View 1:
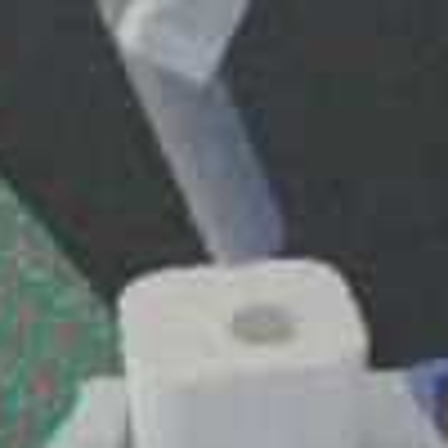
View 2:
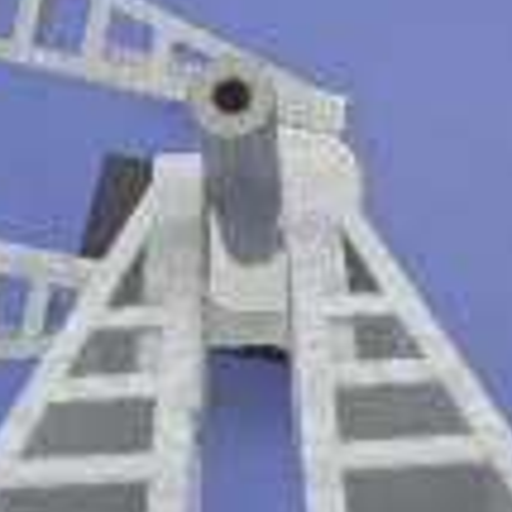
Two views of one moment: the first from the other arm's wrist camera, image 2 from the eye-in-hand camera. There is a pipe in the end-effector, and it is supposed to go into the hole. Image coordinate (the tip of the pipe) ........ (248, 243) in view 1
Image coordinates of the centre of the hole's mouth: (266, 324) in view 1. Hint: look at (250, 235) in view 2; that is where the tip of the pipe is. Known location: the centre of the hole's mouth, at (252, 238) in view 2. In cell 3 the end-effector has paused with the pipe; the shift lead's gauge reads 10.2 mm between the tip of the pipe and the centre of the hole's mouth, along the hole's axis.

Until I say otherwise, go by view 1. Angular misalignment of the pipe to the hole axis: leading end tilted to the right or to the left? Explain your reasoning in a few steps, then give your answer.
Leading end at (248, 243)
10 mm back along its center line: (214, 163)
If it were straight, that would be at (245, 153)
The difference has a component of 31.0 px to the left
At about 10.09 px/mm, that's 31.0 / 10.09 = 3.1 mm
Its back end leans asin(3.1 / 10) = 18° that way, so its leading end points to the right
Answer: Right
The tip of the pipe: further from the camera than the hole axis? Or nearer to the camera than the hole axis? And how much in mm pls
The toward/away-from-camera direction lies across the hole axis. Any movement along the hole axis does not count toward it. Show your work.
Leading end at (248, 243), hole at (266, 324)
Gap along the axis ≈ 10.2 mm
Pushed straight in, it lands at (252, 327)
Its miss has a component of 2.0 px nearer to the camera
Scale that way ≈ 4.78 px/mm
Offset = 2.0 / 4.78 = 0.4 mm
Answer: 0.4 mm nearer
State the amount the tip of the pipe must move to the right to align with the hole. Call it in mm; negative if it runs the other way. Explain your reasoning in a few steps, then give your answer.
Leading end at (248, 243), hole at (266, 324)
Gap along the axis ≈ 10.2 mm
Pushed straight in, it lands at (252, 327)
Its miss has a component of 14.2 px to the left
Scale that way ≈ 9.2 px/mm
Offset = 14.2 / 9.2 = 1.5 mm
Answer: 1.5
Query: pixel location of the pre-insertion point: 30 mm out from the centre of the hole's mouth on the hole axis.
(257, 55)
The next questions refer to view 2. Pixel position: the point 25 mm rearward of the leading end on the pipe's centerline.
(244, 188)
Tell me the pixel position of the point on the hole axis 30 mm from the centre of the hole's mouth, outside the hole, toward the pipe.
(249, 266)
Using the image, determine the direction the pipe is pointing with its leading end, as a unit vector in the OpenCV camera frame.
[0.01, 0.29, 0.96]
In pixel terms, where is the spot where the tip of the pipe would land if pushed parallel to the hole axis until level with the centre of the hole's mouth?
(251, 227)
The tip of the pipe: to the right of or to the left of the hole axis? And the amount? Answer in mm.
0.1 mm left
